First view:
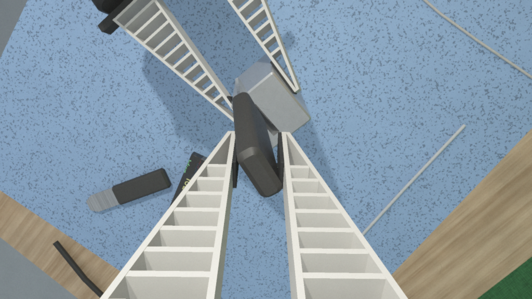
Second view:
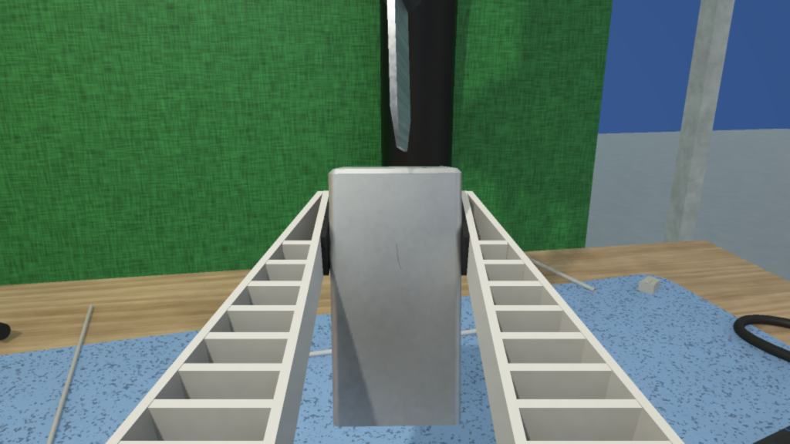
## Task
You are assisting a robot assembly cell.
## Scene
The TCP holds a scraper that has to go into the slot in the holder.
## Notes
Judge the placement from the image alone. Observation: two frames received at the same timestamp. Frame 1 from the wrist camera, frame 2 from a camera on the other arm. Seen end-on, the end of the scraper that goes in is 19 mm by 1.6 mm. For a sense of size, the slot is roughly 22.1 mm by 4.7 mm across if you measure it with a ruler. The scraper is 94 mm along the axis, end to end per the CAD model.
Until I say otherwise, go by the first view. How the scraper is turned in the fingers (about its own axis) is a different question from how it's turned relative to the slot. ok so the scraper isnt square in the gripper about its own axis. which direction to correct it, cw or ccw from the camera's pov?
cw

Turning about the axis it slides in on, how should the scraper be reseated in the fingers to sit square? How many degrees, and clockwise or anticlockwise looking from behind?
30 degrees clockwise

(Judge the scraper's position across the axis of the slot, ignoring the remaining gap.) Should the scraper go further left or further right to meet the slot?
right

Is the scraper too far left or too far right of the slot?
left

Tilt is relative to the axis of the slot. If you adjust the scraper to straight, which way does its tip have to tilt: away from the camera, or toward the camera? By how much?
Away from the camera, 4 degrees

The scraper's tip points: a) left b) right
a

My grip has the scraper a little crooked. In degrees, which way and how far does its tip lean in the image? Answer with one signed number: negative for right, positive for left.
4°

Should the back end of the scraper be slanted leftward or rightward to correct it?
It should be slanted leftward.

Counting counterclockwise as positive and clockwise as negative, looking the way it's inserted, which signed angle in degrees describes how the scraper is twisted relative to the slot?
-11°

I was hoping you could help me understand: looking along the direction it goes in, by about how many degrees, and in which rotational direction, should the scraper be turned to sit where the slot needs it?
11° counterclockwise

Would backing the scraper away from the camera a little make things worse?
No
